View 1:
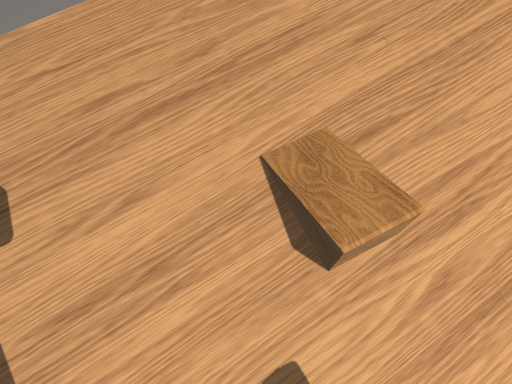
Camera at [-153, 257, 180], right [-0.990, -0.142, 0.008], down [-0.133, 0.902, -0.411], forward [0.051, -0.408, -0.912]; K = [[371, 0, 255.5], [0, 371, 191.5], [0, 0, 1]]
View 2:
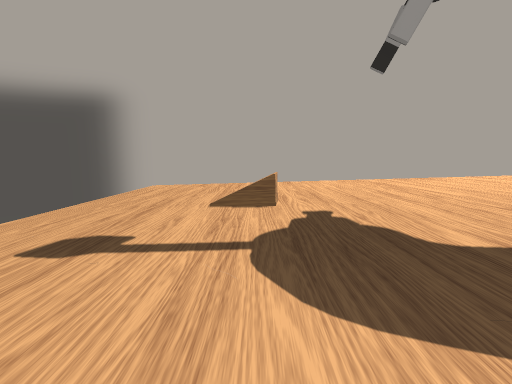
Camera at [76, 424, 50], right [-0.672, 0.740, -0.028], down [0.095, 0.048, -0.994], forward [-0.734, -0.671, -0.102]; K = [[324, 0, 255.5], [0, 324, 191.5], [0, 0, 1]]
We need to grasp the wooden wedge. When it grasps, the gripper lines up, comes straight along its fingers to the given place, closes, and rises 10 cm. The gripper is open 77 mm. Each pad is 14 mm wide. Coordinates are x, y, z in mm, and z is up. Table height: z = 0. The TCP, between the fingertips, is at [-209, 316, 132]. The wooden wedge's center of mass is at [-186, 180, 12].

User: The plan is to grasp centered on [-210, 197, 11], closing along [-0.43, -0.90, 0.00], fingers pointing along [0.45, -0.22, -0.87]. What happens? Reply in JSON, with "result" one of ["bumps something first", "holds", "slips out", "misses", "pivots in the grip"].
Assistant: {"result": "slips out"}
